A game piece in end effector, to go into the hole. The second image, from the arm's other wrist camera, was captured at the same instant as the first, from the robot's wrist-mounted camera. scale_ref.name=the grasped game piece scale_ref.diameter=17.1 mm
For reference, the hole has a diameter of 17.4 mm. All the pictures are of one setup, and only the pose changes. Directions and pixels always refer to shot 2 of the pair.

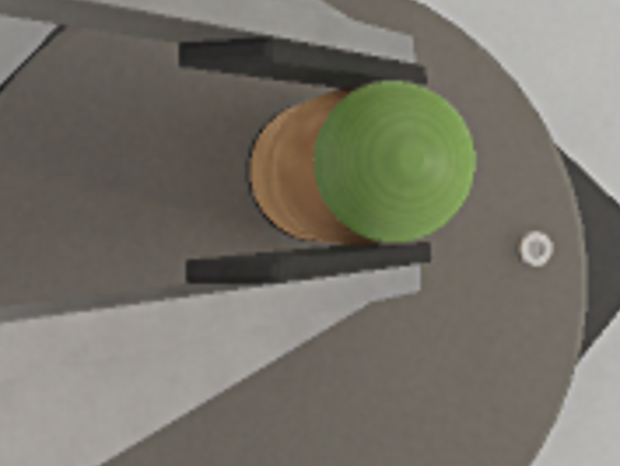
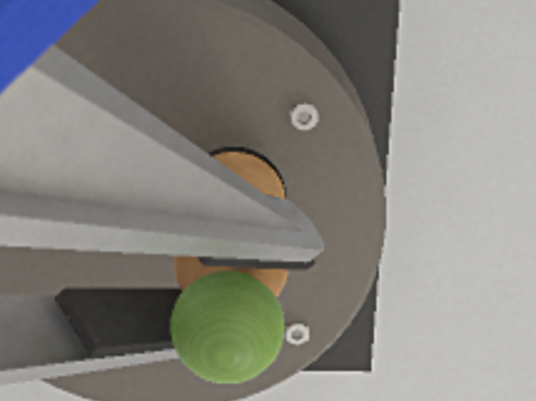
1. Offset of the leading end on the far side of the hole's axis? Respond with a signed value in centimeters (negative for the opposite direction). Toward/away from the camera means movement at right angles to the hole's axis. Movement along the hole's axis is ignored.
0.00

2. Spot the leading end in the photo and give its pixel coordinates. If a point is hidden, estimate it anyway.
[234, 198]

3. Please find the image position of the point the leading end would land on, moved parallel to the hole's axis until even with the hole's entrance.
[235, 194]

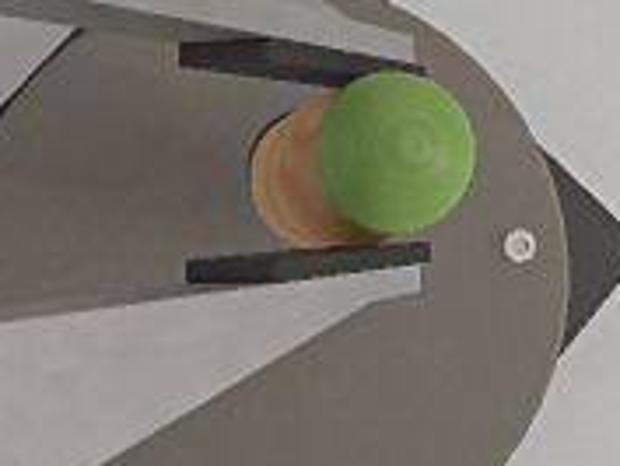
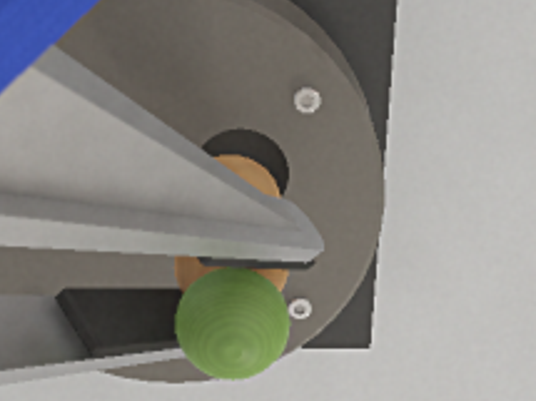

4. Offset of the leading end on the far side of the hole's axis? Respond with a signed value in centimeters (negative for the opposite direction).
-0.02

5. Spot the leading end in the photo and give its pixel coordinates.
[230, 201]

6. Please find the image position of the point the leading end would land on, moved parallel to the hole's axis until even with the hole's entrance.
[231, 172]

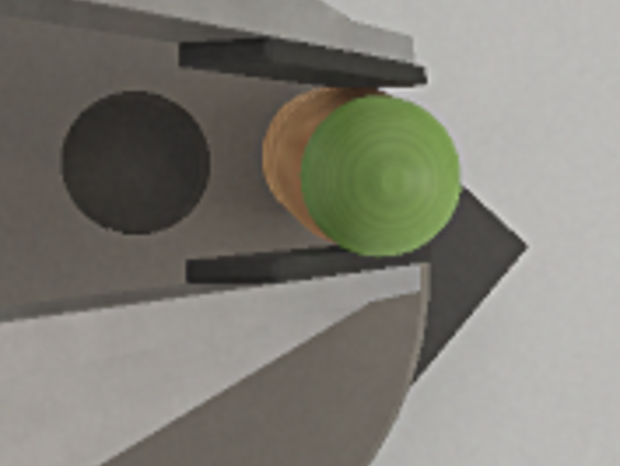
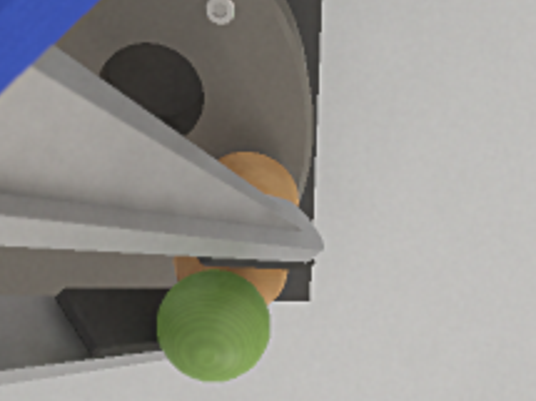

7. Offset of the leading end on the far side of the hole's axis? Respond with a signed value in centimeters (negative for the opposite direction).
1.43

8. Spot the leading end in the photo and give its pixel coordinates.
[249, 197]

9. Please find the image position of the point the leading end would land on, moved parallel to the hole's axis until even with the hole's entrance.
[249, 191]

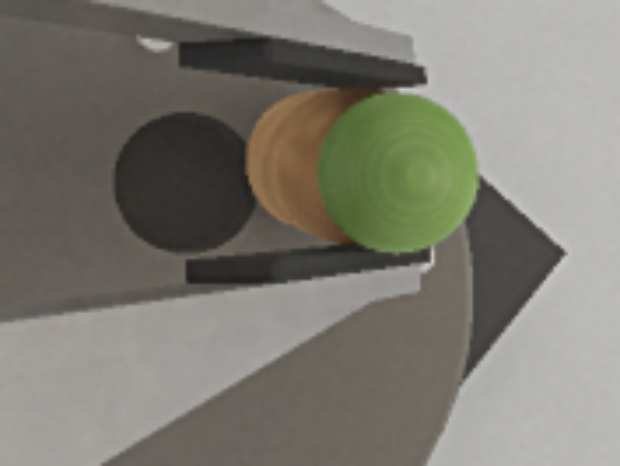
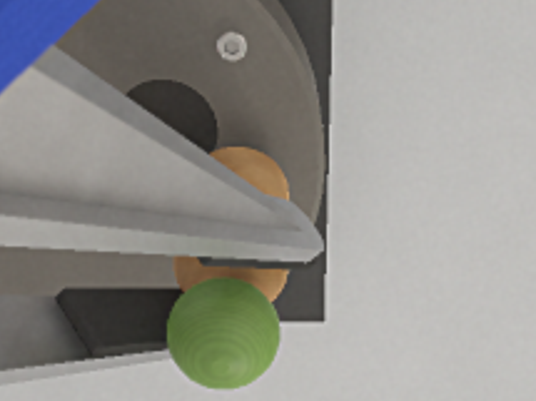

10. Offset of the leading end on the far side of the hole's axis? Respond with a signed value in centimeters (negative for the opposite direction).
0.77

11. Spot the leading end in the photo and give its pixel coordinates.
[238, 191]

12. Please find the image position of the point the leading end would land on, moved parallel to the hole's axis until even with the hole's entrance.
[238, 183]
